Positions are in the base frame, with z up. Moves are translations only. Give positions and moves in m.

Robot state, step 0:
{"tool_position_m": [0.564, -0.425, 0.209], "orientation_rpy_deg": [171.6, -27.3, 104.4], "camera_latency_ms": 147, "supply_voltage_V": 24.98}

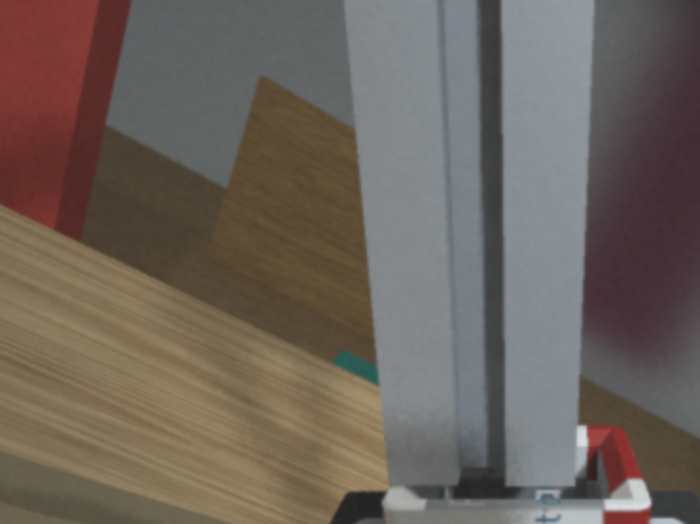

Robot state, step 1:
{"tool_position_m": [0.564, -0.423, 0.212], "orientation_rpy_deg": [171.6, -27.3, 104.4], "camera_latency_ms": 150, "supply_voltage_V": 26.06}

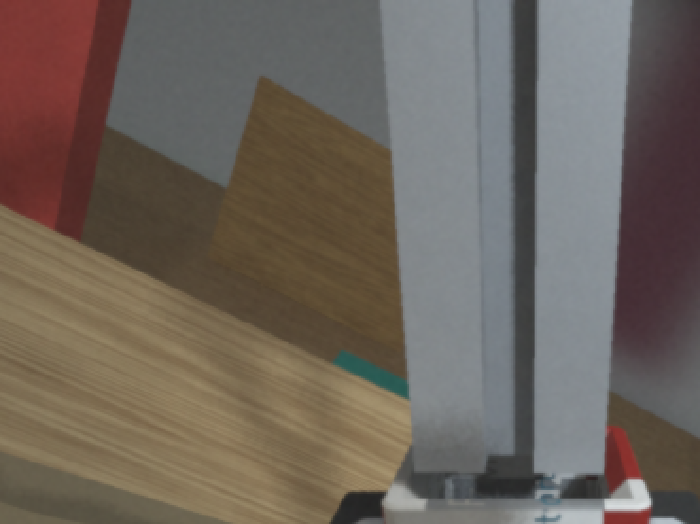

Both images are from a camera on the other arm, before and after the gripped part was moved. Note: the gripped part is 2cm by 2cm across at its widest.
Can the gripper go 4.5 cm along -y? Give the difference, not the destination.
[0.000, -0.045, 0.000]
